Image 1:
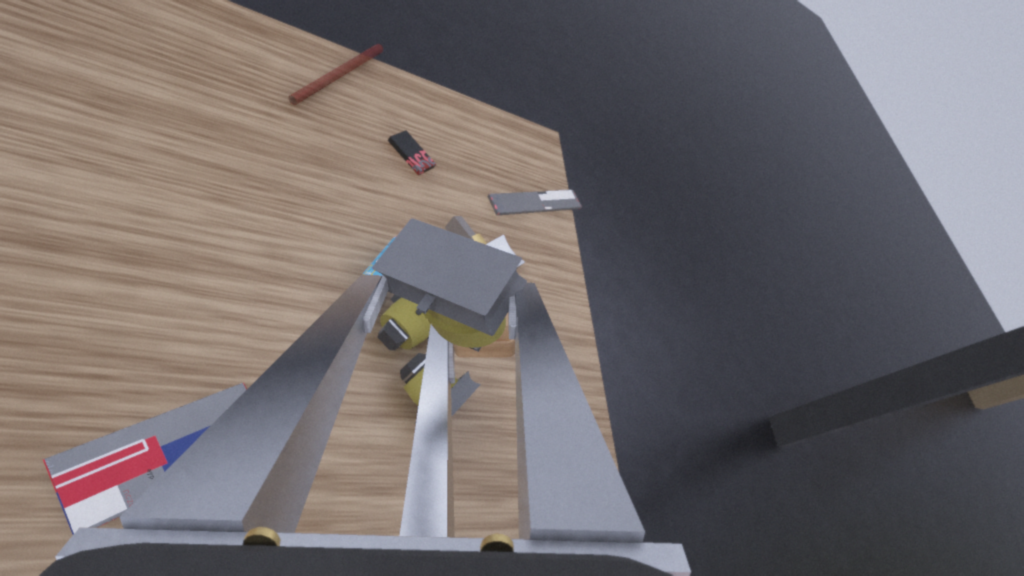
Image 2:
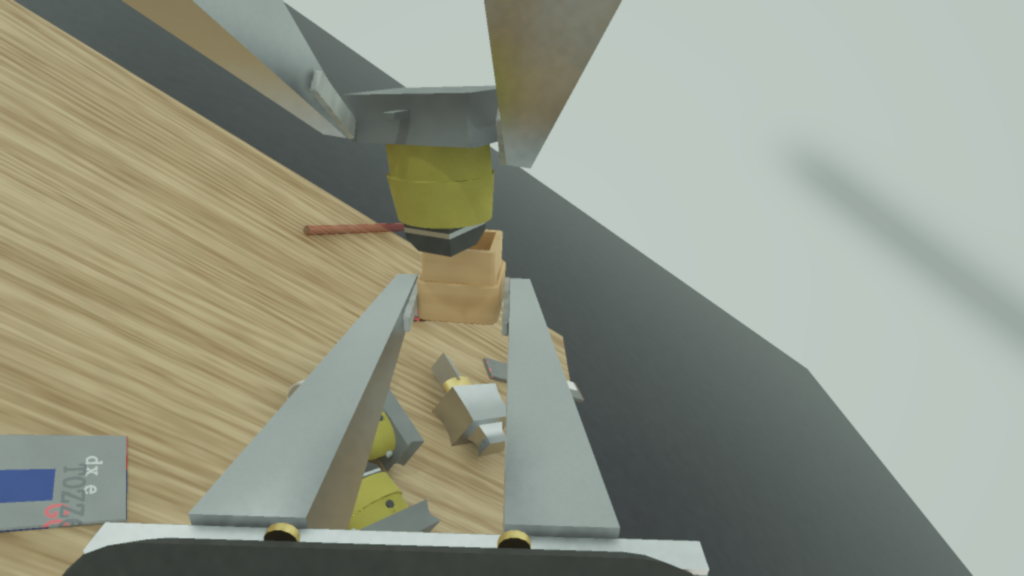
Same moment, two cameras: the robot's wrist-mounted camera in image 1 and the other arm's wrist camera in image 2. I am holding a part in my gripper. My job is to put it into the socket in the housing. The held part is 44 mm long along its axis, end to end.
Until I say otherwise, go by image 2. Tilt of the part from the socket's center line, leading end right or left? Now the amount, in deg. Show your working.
Leading end at (447, 247)
30 mm back along its center line: (436, 144)
If it were straight, that would be at (448, 144)
The difference has a component of 11.6 px left
At about 3.67 px/mm, that's 11.6 / 3.67 = 3.2 mm
Its rear end leans asin(3.2 / 30) = 6° that way, so its leading end points right
Final answer: Right, 6°
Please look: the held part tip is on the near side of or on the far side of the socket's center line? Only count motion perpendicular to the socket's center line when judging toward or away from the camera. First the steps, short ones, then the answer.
Image 2: leading end at (447, 247), socket at (463, 238)
Image 1: leading end at (473, 331), socket at (481, 301)
Let g be the gap along the axis, d the offset away from image 2's camera, and s the offset to the right in image 2
s ≈ -4.9 mm
In image 2 it looks -2.7 mm out along the axis: 0.95 g + 0.32 d = -2.7
In image 1 it looks -10.9 mm out along the axis: 0.55 g + 0.84 d = -10.9
Solving: g = 2.0 mm, d = -14.3 mm
Final answer: Near side
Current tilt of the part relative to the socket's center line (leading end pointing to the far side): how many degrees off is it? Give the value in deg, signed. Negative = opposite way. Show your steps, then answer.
Leading end at (447, 247)
30 mm back along its center line: (436, 144)
If it were straight, that would be at (448, 144)
The difference has a component of 0.3 px to the far side
At about 0.6 px/mm, that's 0.3 / 0.6 = 0.5 mm
Its rear end leans asin(0.5 / 30) = 1° that way, so its leading end points to the near side
Final answer: -1
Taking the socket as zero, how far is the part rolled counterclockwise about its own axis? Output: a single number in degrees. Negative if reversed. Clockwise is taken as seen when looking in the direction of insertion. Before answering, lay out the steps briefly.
Across its leading end, its midline runs from (432, 245) to (464, 250)
Matched to the socket, that would run from (427, 248) to (468, 247)
So it's rolled about 29° clockwise
Final answer: -29
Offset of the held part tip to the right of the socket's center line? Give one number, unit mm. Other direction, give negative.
-4.9
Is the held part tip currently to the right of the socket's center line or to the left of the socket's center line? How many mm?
Left, 4.9 mm
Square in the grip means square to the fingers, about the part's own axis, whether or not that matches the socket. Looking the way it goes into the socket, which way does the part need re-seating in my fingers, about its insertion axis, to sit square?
Counterclockwise
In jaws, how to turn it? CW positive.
-28°
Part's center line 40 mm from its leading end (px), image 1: (448, 270)
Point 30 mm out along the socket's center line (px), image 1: (474, 255)
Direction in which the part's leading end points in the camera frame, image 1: [0.14, 0.56, 0.82]
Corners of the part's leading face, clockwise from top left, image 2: (418, 251), (445, 239), (476, 244), (450, 257)
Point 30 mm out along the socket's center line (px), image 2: (465, 143)
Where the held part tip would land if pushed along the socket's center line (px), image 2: (447, 253)
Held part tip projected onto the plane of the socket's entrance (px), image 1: (474, 334)
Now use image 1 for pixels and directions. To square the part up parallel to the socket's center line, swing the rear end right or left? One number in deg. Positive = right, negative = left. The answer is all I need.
6
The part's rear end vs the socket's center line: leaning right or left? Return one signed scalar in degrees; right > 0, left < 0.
-6
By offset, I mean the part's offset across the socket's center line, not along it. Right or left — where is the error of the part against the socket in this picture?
Left
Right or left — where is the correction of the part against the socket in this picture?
Right
